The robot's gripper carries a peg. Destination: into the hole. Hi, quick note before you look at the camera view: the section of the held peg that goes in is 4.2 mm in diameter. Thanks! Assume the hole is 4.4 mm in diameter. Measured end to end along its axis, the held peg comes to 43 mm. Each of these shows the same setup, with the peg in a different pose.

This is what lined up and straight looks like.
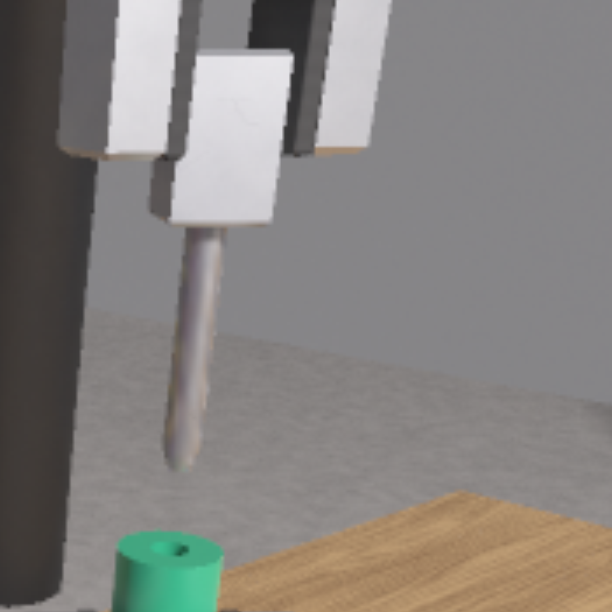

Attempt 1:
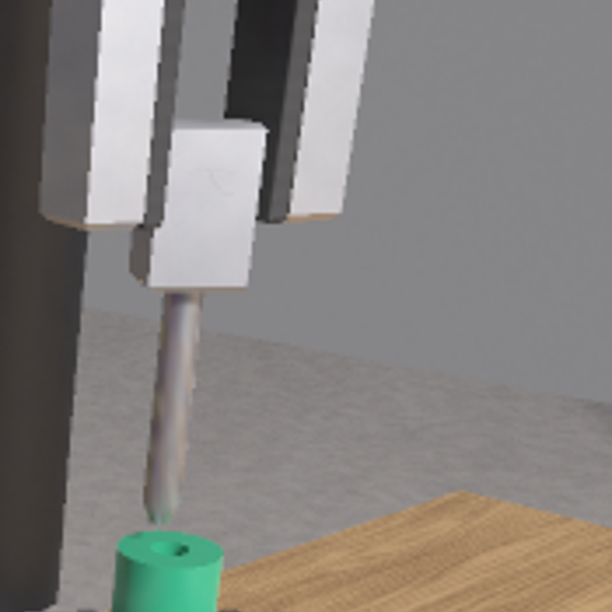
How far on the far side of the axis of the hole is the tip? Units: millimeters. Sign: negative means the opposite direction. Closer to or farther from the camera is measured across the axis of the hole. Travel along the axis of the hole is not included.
+1
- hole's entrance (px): (169, 548)

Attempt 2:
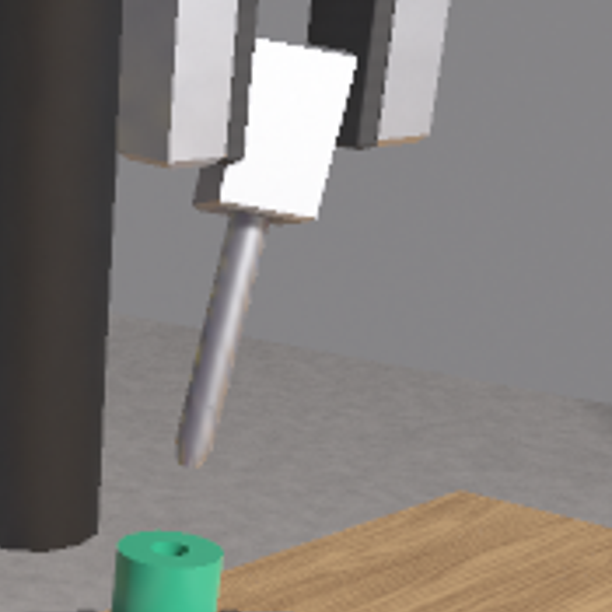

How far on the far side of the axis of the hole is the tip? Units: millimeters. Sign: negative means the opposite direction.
-2
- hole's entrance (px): (169, 548)

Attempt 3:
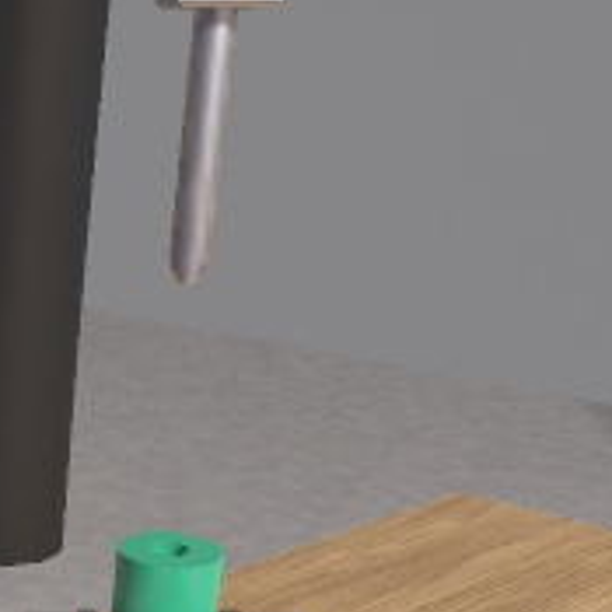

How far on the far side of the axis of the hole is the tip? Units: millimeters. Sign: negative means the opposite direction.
+4
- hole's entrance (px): (169, 548)

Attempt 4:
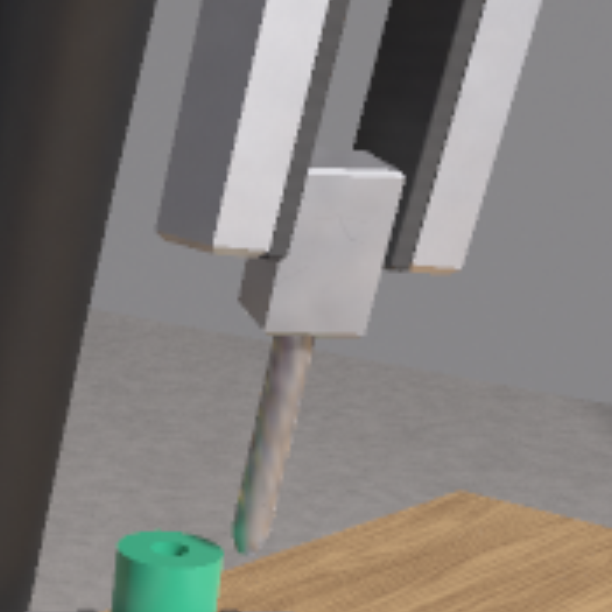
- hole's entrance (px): (169, 548)

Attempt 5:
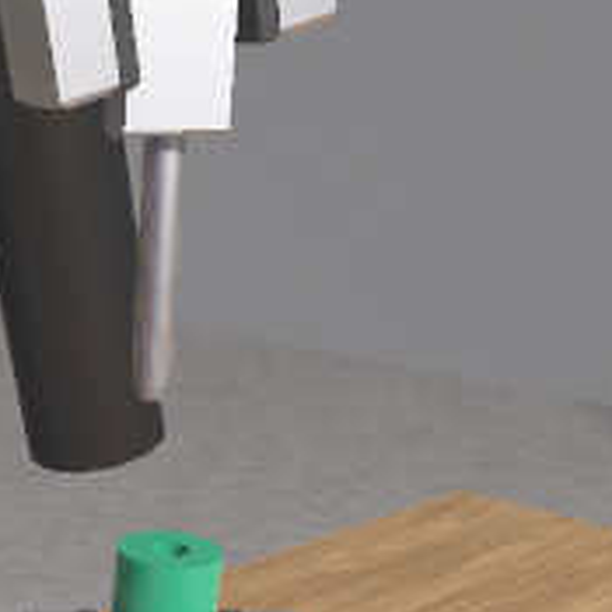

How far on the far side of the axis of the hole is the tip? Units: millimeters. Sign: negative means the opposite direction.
-2
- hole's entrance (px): (169, 548)

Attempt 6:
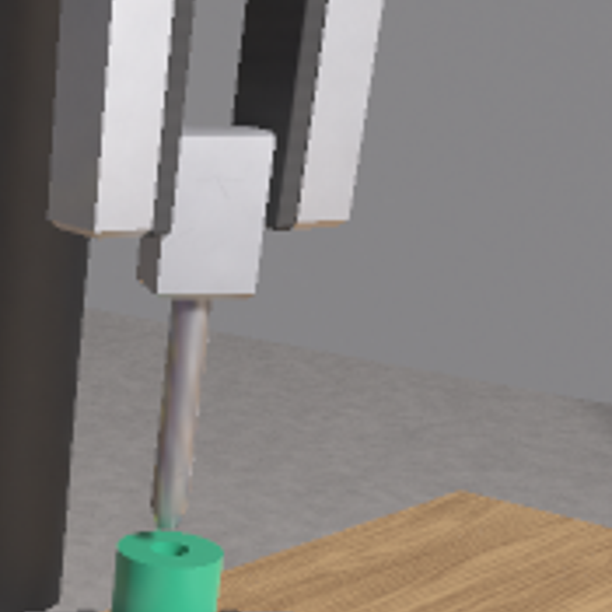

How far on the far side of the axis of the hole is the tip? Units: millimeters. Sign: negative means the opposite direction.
+1
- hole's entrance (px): (169, 548)

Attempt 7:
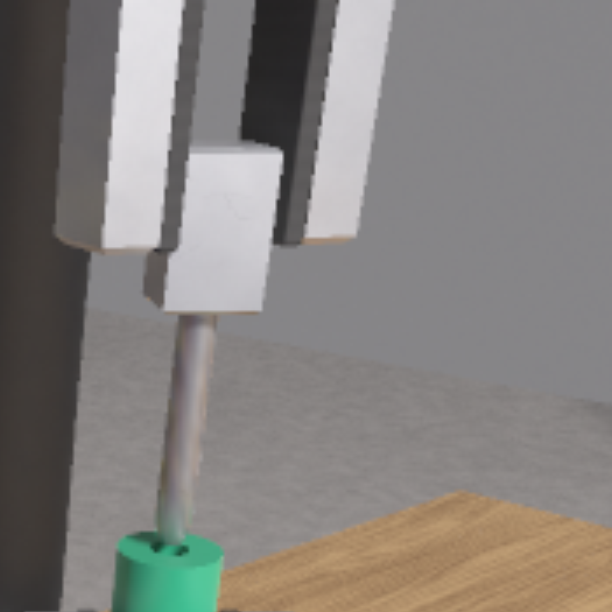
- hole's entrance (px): (169, 548)
